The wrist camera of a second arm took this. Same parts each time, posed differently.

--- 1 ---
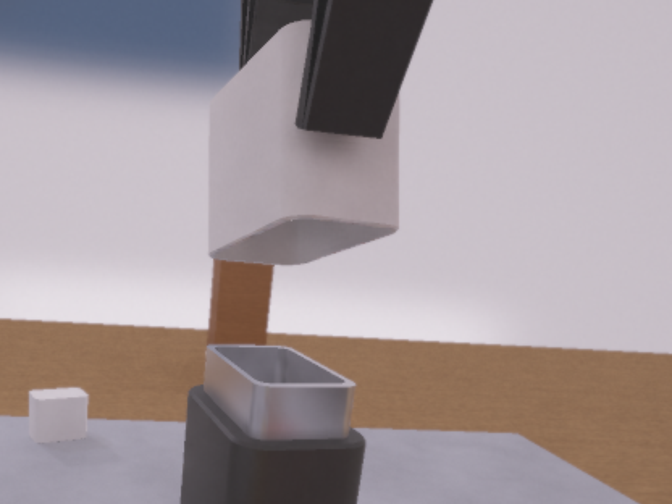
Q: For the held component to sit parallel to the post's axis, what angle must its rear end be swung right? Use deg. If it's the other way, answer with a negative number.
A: 5.8
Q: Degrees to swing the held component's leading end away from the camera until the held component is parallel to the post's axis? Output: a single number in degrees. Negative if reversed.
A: 14.9
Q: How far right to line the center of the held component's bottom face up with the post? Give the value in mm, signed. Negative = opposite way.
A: -1
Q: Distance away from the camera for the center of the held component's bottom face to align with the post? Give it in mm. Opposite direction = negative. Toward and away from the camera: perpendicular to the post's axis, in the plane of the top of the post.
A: -2

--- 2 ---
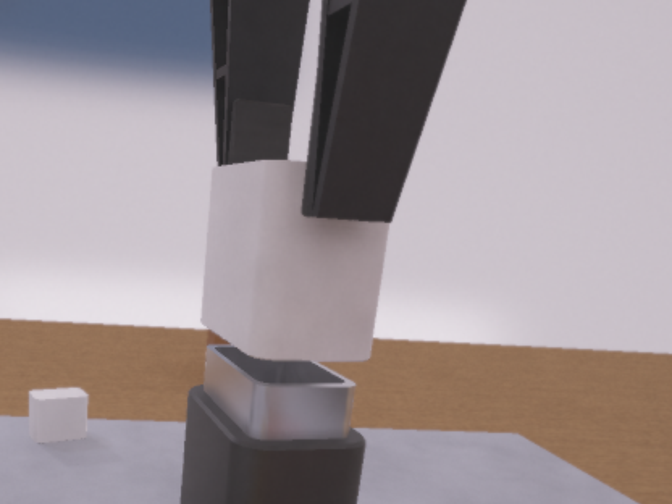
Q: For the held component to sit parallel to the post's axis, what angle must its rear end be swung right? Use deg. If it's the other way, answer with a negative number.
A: 0.0
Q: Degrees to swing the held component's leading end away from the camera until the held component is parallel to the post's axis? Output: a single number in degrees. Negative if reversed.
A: 0.0
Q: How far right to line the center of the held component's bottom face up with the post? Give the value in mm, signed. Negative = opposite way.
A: 0
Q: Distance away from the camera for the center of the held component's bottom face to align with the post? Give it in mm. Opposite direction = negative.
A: 0

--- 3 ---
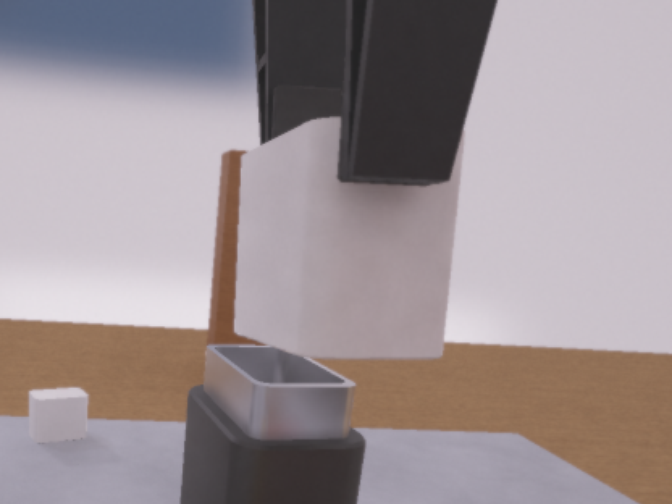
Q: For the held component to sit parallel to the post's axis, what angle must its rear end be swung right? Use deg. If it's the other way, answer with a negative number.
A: 3.1
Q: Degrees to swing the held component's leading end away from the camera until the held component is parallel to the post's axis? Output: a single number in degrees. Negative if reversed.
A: 4.2
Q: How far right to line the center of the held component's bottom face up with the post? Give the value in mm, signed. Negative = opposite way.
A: -8
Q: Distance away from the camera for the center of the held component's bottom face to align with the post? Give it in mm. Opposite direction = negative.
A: 15

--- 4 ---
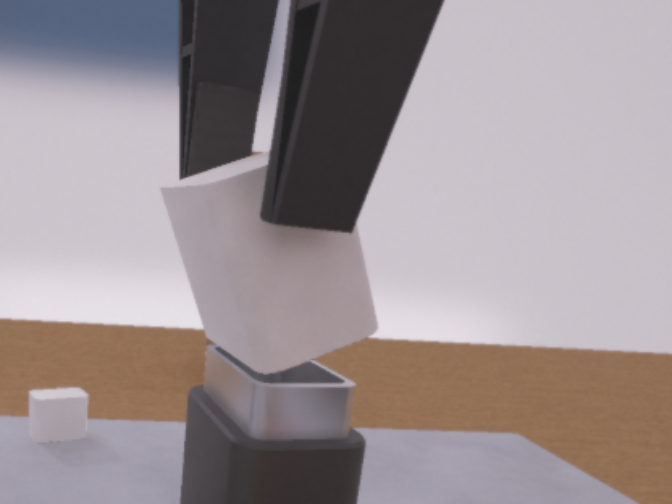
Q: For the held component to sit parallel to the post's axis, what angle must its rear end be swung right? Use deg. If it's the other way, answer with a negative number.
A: 20.1
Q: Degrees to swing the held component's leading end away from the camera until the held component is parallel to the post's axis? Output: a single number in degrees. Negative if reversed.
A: -9.0
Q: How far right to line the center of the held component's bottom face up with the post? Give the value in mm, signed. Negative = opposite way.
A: -1
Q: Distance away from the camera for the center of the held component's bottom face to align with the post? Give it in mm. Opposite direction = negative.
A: 2
